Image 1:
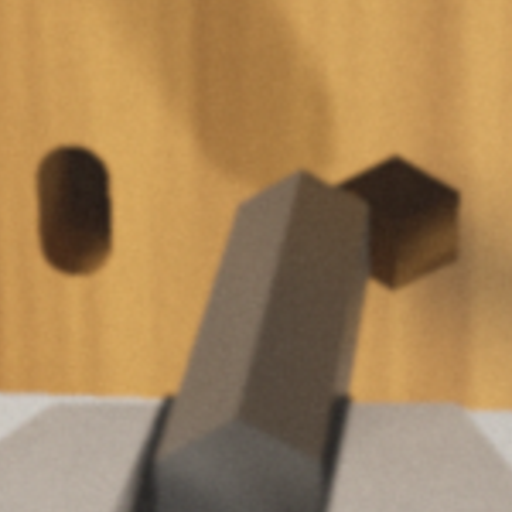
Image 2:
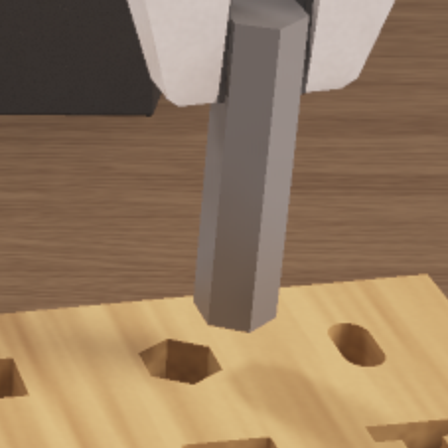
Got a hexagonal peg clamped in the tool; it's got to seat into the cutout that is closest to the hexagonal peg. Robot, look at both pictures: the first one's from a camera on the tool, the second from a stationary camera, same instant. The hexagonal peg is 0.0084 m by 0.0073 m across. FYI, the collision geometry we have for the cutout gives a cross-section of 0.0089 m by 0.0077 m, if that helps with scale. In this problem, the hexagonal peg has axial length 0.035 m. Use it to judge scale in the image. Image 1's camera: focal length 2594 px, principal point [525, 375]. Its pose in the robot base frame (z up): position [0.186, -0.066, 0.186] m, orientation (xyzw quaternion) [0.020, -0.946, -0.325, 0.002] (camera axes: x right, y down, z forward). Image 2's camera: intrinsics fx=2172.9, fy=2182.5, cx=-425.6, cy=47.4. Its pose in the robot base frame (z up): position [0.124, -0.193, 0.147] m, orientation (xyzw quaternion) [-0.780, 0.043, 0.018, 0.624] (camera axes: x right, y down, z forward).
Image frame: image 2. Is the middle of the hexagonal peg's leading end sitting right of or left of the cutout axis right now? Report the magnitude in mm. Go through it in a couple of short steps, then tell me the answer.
Tip at [234, 309], cutout at [180, 361]
Gap along the axis ≈ 6.9 mm
Pushed straight in, it lands at [230, 365]
Its miss has a component of 50.4 px right
Scale that way ≈ 9.87 px/mm
Offset = 50.4 / 9.87 = 5.1 mm
=> right, 5.1 mm
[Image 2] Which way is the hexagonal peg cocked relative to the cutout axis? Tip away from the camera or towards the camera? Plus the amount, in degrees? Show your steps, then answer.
If it were straight, the hexagonal peg would be seen about 58° from end-on
It's seen about 56° from end-on
Its back end leans 58 - 56 = 2° towards the camera, so its tip points away from the camera
=> away, 2°
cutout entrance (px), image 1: [394, 223]
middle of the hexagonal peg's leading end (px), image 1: [304, 238]
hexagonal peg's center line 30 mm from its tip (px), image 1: [250, 458]
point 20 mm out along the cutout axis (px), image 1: [377, 366]
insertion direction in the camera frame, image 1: [0.00, -0.43, 0.90]
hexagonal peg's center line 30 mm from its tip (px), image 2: [259, 55]
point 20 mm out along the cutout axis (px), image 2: [190, 196]
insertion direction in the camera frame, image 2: [0.07, 0.90, 0.43]
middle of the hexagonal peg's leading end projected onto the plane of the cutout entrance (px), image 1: [313, 194]
